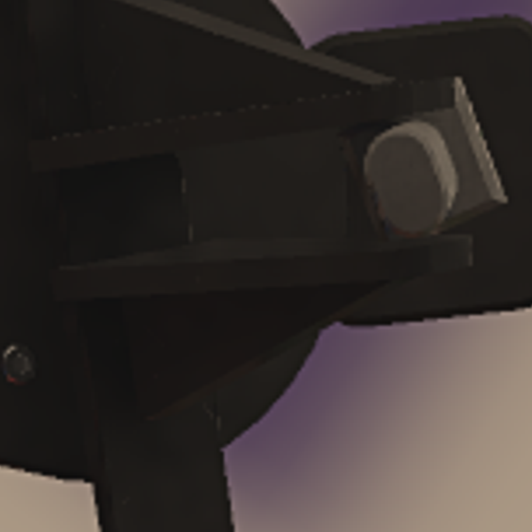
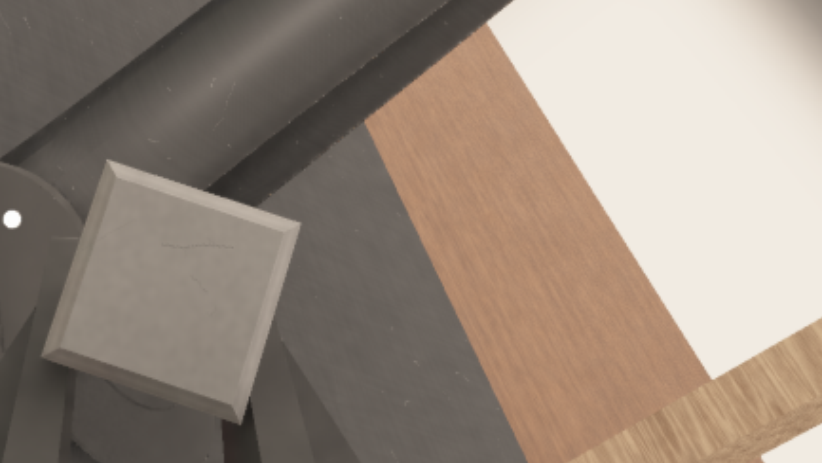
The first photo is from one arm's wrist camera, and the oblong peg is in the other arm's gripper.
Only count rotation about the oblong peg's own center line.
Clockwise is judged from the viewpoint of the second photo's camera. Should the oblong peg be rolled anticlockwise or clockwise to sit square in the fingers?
anticlockwise

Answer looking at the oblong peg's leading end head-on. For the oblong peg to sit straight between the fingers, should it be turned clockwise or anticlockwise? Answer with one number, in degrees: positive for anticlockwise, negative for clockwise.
-16

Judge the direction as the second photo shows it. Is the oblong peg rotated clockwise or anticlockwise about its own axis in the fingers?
clockwise

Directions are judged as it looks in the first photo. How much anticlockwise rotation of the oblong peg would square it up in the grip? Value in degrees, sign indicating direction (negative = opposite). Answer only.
-16
